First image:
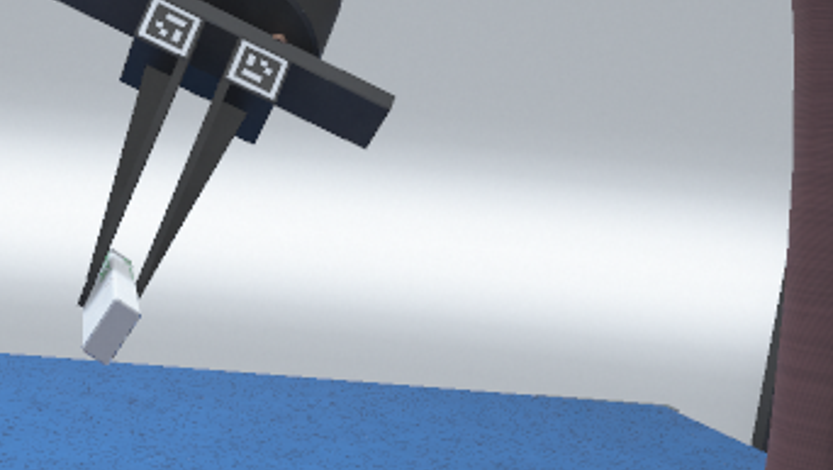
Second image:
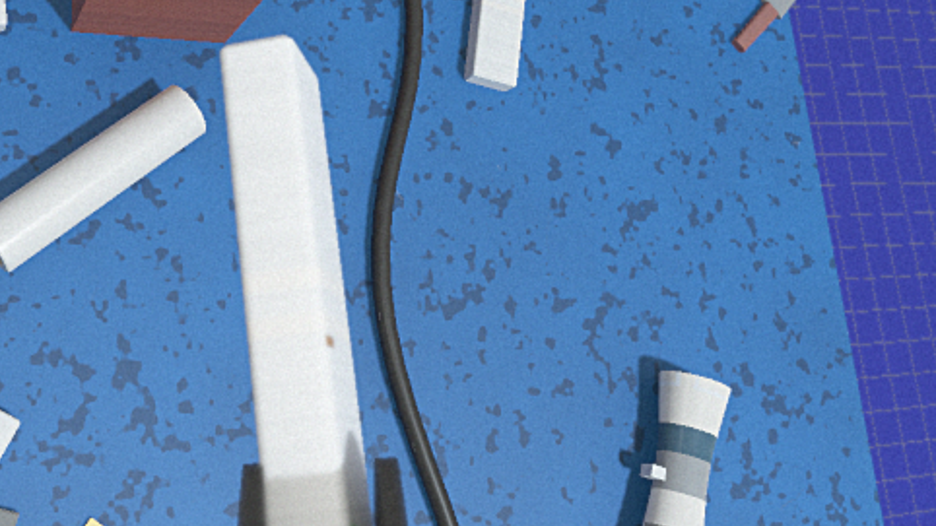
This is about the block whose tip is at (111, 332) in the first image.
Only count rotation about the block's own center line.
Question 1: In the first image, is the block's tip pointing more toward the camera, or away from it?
toward

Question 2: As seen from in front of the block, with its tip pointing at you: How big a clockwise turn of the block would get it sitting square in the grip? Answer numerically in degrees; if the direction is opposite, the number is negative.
-11
